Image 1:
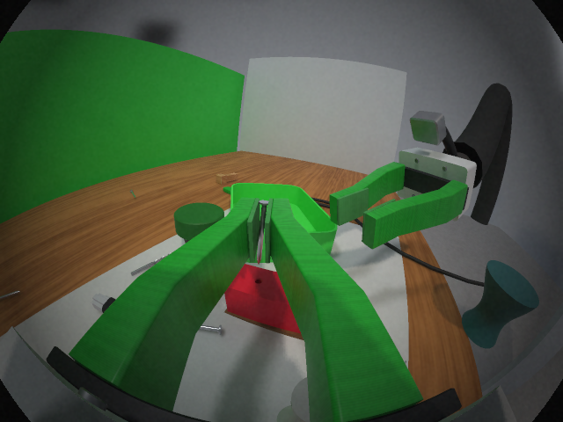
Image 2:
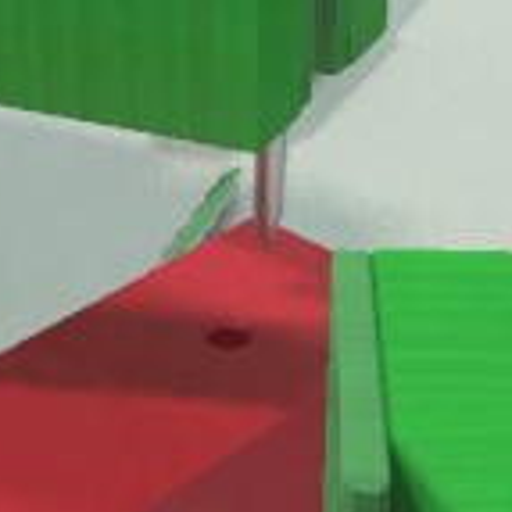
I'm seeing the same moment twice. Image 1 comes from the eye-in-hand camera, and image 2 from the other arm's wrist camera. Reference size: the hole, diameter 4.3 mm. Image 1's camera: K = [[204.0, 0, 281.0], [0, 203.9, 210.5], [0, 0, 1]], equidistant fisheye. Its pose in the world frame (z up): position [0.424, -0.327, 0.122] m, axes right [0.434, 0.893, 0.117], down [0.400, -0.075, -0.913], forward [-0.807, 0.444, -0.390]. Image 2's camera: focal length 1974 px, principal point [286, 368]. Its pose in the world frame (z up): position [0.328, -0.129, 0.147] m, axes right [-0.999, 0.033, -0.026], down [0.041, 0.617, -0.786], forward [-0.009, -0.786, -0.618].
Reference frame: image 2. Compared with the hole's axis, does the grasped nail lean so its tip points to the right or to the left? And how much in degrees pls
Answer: Left, 1°

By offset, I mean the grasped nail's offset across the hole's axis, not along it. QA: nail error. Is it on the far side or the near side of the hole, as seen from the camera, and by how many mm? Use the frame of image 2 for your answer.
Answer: Near side, 1.6 mm
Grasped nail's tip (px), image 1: [258, 264]
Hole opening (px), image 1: [258, 280]
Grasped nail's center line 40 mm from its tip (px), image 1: [264, 205]
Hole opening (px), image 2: [227, 333]
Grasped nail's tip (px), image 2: [266, 248]
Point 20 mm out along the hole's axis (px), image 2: [229, 157]
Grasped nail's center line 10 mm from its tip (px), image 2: [270, 163]
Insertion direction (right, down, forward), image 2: [-0.02, 0.82, 0.57]
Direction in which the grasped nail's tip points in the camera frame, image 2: [-0.05, 0.76, 0.65]
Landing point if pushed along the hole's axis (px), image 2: [264, 342]
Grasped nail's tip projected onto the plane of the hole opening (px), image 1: [258, 277]
